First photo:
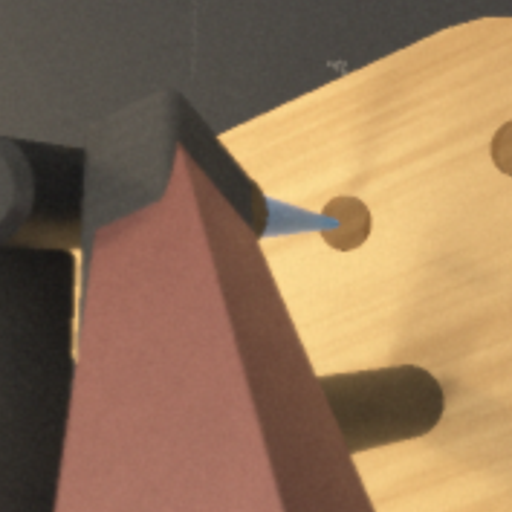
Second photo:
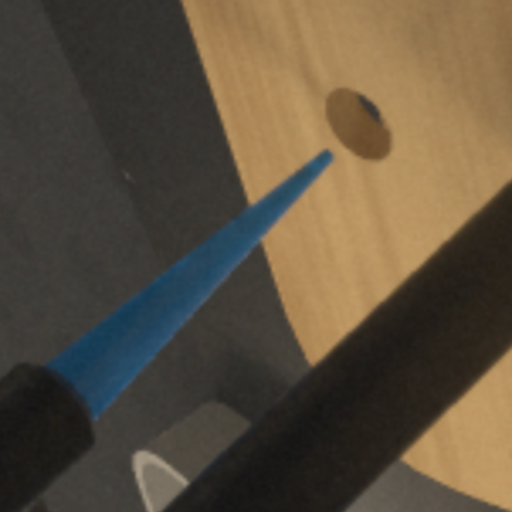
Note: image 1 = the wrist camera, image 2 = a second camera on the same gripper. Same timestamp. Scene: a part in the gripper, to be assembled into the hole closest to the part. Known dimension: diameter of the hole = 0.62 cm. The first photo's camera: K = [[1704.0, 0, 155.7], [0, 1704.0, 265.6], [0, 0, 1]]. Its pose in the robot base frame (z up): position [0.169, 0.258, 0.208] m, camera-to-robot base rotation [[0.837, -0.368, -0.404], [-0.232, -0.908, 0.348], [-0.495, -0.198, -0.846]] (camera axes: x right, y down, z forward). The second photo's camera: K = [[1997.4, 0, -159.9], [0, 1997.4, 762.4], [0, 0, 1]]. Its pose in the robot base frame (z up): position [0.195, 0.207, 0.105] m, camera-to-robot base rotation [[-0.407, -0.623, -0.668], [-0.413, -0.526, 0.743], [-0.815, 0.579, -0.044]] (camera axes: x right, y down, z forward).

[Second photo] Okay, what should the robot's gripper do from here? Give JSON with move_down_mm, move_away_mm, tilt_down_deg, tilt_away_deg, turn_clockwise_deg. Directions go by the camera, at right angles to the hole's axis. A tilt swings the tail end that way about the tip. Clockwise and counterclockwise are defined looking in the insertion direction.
{"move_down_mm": -0.2, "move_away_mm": 0.2, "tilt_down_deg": 0, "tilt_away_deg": 0, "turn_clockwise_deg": 0}
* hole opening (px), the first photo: [345, 223]
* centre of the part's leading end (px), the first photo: [334, 223]
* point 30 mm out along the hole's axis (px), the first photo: [236, 211]
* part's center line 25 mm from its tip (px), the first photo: [243, 215]
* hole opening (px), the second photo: [358, 125]
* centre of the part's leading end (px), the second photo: [328, 155]
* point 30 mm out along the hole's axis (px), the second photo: [68, 390]
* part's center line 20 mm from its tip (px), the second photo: [136, 332]
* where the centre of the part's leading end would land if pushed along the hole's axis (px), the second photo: [360, 125]
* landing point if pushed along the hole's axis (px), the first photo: [345, 225]
